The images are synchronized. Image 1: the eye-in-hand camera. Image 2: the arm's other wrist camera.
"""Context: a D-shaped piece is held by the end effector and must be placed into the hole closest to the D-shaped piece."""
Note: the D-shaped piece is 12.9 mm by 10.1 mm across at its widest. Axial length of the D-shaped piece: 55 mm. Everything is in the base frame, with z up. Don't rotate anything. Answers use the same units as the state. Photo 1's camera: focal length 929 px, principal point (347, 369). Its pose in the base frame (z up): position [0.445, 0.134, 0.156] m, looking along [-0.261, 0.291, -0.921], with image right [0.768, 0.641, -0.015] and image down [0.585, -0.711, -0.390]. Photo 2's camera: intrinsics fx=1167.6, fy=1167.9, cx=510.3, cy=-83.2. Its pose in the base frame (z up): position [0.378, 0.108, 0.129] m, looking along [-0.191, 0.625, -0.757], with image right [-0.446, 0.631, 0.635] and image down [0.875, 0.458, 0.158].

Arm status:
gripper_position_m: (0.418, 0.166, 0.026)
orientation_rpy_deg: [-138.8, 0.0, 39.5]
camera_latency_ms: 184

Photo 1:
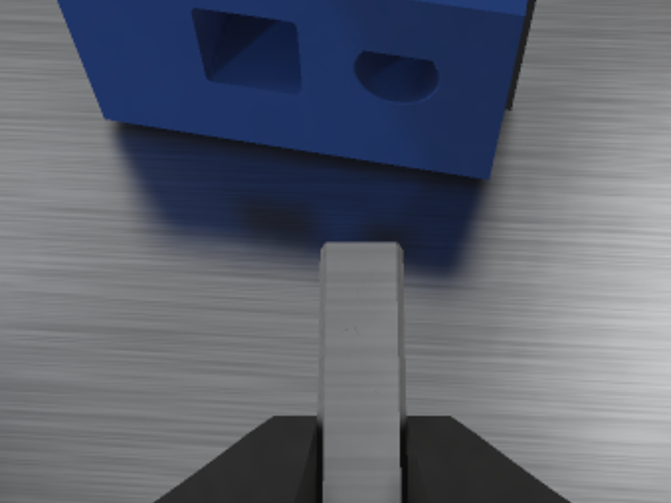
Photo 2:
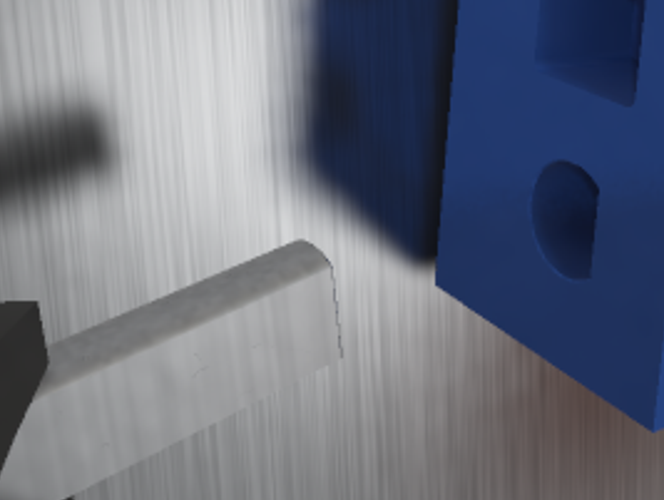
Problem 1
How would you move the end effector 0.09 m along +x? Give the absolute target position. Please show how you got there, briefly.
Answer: Now at (0.418, 0.166, 0.026)
Move by (0.090, 0.000, 0.000)
x: 0.418 + 0.090 = 0.508
y: 0.166 + 0.000 = 0.166
z: 0.026 + 0.000 = 0.026
=> (0.508, 0.166, 0.026)

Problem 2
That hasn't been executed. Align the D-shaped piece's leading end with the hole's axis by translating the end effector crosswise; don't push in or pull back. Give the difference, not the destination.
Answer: (-0.001, 0.000, -0.002)
